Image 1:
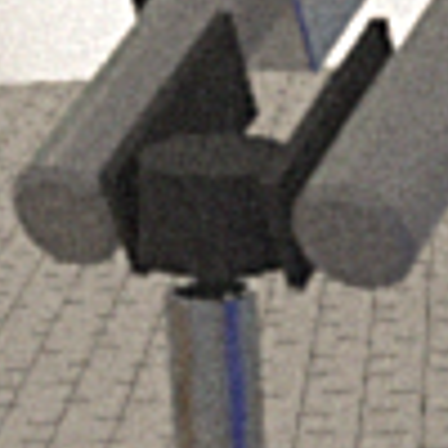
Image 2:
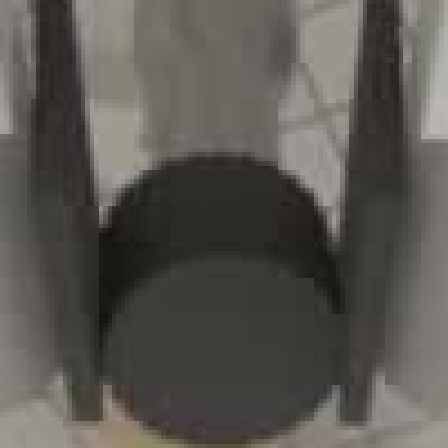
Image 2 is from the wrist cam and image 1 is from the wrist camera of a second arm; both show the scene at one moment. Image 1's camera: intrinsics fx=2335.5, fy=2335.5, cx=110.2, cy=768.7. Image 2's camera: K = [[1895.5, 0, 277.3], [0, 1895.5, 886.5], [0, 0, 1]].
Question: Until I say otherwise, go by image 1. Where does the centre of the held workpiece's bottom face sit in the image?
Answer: (219, 256)
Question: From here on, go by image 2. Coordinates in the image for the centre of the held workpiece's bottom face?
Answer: (214, 254)
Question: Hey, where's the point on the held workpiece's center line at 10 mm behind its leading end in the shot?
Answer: (223, 347)
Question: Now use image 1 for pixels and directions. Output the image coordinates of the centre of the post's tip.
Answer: (210, 289)
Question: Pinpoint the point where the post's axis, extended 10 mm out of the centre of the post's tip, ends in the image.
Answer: (204, 197)
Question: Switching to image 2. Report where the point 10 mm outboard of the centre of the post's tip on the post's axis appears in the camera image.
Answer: (216, 345)
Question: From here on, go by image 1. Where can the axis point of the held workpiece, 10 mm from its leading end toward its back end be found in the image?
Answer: (218, 164)
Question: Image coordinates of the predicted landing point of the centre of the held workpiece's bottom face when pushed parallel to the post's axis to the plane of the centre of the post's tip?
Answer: (220, 283)
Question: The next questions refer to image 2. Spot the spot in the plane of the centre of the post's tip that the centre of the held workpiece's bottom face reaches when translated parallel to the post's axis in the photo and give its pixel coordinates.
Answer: (214, 227)
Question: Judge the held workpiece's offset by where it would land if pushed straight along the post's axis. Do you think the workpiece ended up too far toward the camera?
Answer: Yes
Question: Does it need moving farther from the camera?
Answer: Yes.
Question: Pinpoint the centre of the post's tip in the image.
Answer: (216, 255)
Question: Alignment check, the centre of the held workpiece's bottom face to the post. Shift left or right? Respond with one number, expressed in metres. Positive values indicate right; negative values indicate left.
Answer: 0.0001
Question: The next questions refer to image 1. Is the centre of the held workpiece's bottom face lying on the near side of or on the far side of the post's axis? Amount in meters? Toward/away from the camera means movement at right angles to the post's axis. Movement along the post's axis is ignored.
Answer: Far side, 0.0022 m
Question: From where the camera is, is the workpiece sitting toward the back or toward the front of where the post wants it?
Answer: back
